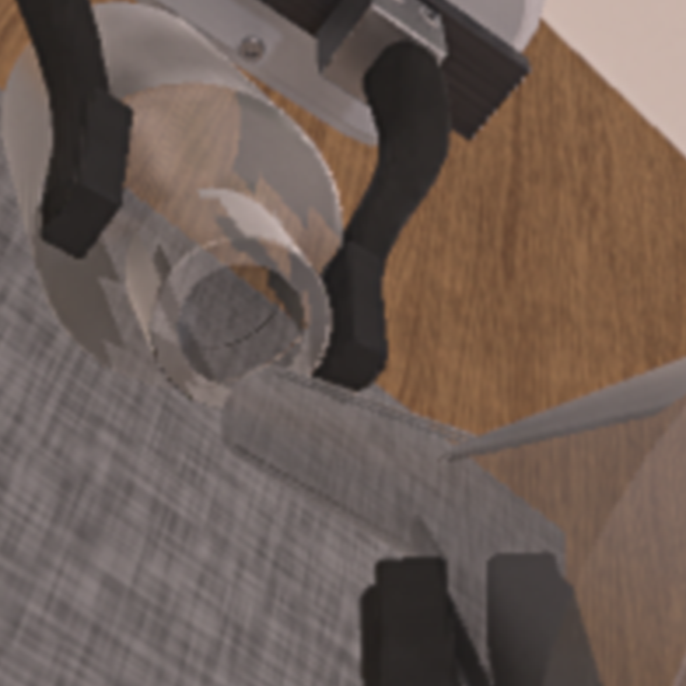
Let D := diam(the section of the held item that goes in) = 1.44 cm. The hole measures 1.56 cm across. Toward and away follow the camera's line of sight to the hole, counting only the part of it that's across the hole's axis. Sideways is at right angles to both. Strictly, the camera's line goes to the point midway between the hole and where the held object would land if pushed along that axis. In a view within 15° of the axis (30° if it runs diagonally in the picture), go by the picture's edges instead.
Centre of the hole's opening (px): (242, 326)
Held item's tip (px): (261, 413)
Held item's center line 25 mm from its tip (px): (412, 483)
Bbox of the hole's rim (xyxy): [177, 264, 305, 387]
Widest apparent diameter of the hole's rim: 130 px
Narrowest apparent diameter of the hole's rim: 121 px
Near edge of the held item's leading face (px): (243, 374)
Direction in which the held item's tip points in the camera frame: [-0.69, -0.33, 0.65]
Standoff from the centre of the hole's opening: 0.0137 m
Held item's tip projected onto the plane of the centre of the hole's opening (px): (238, 371)
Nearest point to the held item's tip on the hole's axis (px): (264, 365)
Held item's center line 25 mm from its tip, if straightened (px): (310, 504)
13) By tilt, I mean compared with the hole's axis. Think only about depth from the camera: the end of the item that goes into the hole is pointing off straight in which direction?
Toward the camera
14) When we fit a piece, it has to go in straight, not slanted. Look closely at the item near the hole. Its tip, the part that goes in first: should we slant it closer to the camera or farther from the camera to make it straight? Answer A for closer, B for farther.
B
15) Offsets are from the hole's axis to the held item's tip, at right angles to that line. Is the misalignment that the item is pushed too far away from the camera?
Yes
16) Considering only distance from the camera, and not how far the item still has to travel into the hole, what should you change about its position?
Move it closer to the camera
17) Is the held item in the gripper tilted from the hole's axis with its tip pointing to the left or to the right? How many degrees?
24° left
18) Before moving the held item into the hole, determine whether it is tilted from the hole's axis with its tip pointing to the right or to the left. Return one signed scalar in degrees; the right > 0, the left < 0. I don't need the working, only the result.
-24
